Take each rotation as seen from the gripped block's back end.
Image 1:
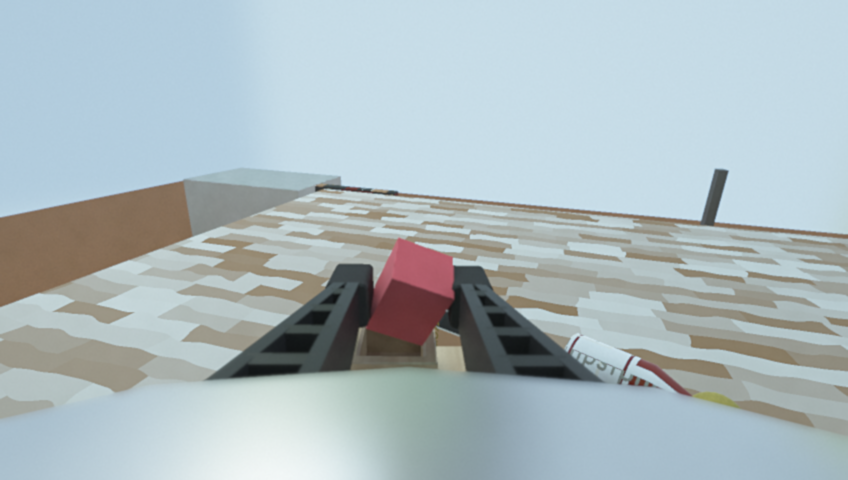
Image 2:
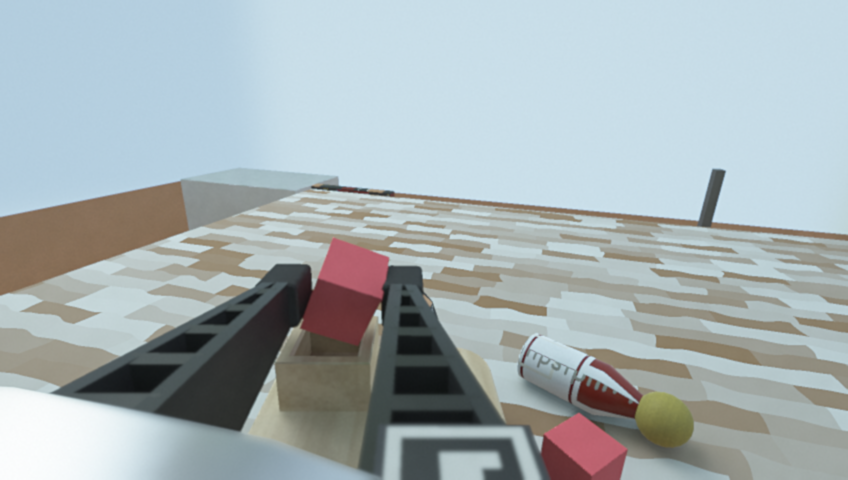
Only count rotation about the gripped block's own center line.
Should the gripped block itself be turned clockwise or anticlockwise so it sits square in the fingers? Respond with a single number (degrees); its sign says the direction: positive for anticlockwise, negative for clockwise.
4
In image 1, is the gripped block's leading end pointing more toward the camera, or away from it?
away
